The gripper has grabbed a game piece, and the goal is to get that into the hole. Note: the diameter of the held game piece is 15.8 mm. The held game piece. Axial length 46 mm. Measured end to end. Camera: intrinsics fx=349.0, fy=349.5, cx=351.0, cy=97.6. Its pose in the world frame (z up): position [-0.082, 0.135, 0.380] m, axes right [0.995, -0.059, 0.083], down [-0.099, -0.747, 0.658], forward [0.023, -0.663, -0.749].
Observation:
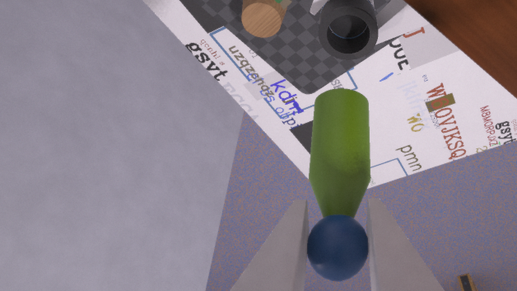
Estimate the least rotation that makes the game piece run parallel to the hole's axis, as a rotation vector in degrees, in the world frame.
[-18, 2, -1]
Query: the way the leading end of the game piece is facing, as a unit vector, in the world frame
[0.10, 0.24, -0.96]
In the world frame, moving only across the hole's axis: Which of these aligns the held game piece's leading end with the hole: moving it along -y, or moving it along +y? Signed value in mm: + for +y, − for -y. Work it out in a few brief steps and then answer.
Move right ≈ 2.3 mm, along [1.00, -0.07, 0.07]
Move to the far side ≈ -1.3 mm, along [-0.07, -1.00, 0.06]
y: 2.3 × -0.07 + -1.3 × -1.0 = 1.1 mm
Final answer: 1.1
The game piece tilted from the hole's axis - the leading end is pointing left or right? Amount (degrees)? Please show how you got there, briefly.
Leading end at (341, 103)
30 mm back along its center line: (338, 205)
If it were straight, that would be at (340, 186)
The difference has a component of 2.5 px left
At about 4.26 px/mm, that's 2.5 / 4.26 = 0.6 mm
Its rear end leans asin(0.6 / 30) = 1° that way, so its leading end points right
Final answer: Right, 1°
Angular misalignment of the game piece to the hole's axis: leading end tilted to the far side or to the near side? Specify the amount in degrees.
Near side, 18°
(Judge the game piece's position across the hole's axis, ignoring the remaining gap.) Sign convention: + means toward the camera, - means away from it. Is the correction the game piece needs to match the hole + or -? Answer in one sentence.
The correction is +.
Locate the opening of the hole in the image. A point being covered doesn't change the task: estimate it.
(348, 35)
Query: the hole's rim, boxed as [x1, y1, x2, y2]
[326, 15, 369, 53]
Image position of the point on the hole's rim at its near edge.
(348, 14)
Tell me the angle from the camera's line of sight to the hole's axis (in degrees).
28°
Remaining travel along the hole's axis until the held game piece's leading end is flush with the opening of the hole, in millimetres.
39.8 mm
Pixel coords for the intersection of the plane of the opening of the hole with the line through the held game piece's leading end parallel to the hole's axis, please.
(342, 38)
